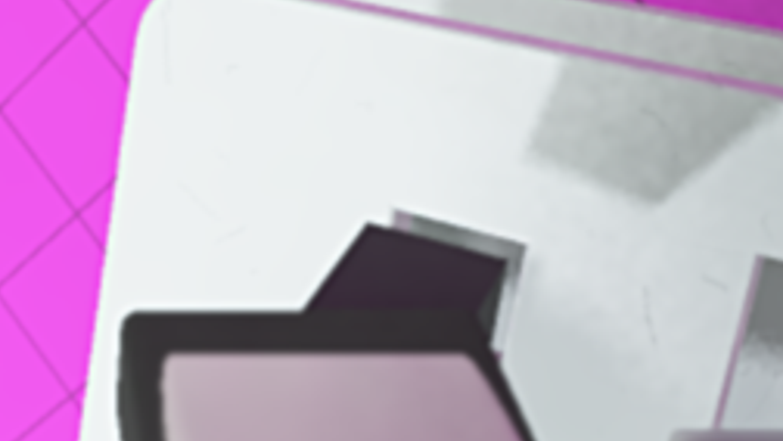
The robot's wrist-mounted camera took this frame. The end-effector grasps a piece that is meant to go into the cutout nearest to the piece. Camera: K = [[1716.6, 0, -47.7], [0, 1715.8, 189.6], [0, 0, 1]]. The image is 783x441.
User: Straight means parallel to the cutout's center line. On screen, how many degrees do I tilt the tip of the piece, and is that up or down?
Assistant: 15°, down
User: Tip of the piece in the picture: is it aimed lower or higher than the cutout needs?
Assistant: higher
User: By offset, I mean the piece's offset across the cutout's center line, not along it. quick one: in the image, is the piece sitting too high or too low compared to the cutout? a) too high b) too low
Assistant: a
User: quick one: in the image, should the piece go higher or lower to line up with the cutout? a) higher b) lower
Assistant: b
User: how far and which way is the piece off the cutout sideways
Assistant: 2 mm right
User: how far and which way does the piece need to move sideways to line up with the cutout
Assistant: 2 mm left
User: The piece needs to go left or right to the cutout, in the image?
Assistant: Left
